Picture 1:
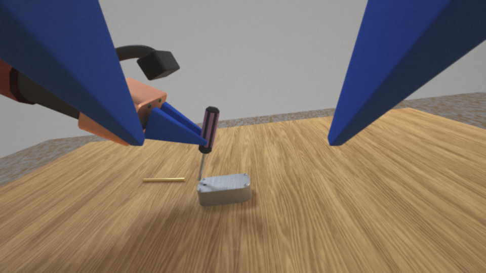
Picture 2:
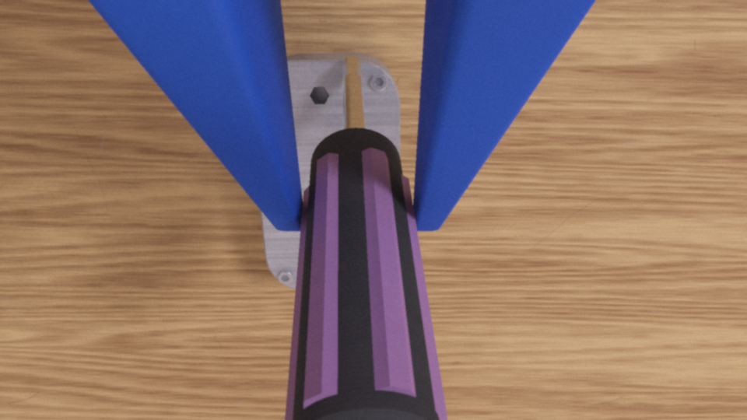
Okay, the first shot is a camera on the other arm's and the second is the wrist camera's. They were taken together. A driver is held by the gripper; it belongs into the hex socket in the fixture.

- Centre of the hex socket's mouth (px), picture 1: (204, 184)
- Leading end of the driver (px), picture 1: (199, 180)
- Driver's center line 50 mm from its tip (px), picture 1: (206, 144)
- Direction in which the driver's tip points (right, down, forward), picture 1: [-0.22, 0.94, 0.26]
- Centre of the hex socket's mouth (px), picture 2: (319, 95)
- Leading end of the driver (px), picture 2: (351, 62)
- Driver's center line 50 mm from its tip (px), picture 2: (357, 192)
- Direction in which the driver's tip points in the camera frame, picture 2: [-0.05, -0.66, 0.75]
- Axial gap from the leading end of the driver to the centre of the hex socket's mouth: 3 mm
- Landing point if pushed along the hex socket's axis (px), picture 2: (352, 61)
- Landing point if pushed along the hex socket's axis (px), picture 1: (199, 182)

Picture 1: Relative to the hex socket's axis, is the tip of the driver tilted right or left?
Left

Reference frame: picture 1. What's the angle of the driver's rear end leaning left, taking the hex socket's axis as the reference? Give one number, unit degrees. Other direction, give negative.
-20

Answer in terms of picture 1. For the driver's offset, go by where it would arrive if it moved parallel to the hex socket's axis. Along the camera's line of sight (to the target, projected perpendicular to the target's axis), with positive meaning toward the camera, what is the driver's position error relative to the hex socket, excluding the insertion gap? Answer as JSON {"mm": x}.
{"mm": -10}

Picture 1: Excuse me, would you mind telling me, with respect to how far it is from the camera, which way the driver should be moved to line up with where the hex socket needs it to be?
Nearer the camera
